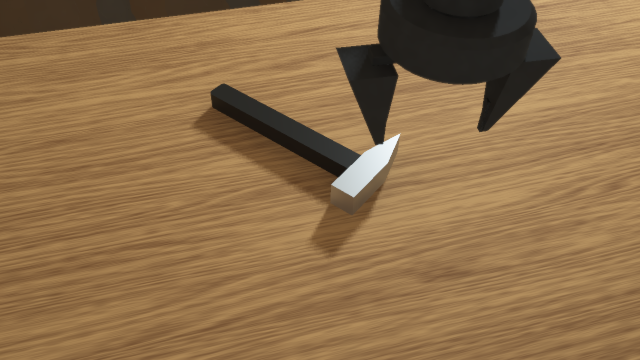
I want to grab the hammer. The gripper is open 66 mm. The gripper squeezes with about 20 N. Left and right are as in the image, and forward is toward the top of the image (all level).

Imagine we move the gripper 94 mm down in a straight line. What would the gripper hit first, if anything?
Nothing
